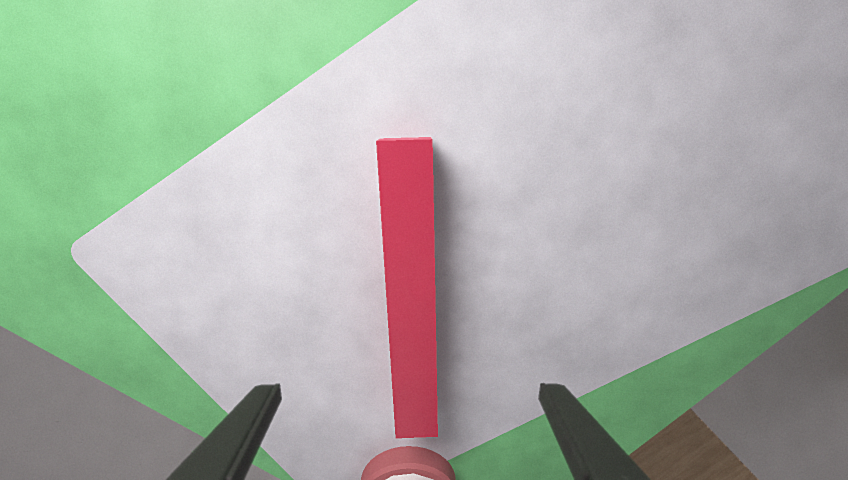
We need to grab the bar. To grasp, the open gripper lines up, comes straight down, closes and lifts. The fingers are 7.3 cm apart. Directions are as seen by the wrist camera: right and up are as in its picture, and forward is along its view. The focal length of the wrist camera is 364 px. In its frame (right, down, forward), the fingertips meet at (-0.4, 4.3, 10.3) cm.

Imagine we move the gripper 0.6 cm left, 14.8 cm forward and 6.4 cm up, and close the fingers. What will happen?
It's held firmly, and lifts cleanly.

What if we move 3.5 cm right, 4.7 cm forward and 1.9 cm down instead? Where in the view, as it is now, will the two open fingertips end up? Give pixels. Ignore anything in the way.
(411, 389) and (587, 388)

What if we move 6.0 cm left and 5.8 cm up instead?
(67, 183) and (329, 186)

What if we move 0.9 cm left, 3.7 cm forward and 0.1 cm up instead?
(295, 347) and (485, 347)

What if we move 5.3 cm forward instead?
(329, 339) and (500, 339)
